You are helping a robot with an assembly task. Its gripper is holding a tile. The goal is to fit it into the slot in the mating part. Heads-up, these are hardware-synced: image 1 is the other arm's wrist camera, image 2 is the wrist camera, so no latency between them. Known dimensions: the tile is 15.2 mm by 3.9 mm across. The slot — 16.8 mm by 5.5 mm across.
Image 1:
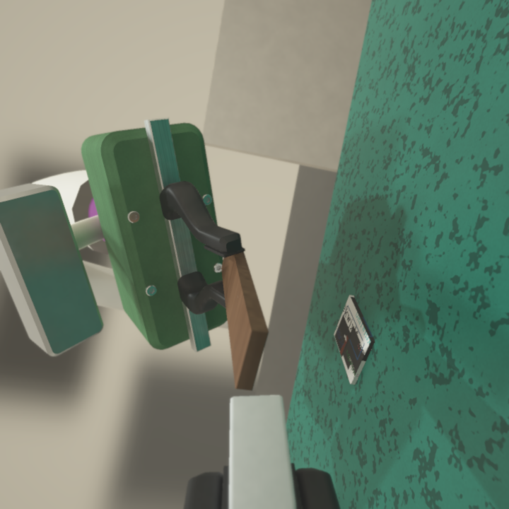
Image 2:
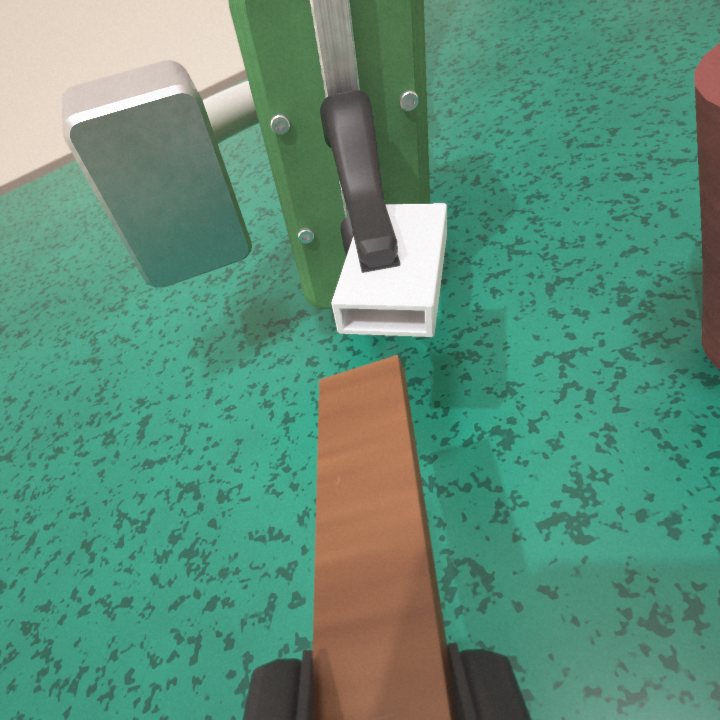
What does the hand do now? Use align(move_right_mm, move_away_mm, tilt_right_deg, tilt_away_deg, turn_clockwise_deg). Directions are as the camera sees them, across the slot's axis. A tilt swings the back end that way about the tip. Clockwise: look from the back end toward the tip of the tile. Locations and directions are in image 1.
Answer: align(0.2, 1.7, 5, -13, 15)

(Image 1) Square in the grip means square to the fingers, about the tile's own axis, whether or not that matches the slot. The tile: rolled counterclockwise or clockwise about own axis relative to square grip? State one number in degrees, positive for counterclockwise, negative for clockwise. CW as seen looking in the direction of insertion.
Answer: 21
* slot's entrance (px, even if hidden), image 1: (256, 429)
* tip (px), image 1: (251, 361)
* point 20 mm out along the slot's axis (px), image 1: (252, 348)
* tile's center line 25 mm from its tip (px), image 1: (241, 308)
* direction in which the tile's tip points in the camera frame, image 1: [0.13, 0.32, -0.94]
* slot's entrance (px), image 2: (383, 320)
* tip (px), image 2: (361, 373)
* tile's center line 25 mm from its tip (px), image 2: (369, 489)
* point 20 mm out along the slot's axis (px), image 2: (365, 398)
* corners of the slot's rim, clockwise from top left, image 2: (340, 309), (424, 311), (425, 332), (344, 329)
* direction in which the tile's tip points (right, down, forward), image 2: [-0.04, -0.66, 0.75]
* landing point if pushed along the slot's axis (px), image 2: (374, 319)
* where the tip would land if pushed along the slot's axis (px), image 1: (254, 423)

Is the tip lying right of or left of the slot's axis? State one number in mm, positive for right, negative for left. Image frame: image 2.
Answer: -2

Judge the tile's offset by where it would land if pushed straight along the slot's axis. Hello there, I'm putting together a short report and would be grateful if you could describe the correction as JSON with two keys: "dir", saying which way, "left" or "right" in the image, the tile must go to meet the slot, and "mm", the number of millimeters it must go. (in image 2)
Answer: {"dir": "right", "mm": 2}

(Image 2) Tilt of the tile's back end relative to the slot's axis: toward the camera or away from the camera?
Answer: toward

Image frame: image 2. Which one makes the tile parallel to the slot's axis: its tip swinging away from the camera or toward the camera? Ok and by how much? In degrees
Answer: toward, 8°
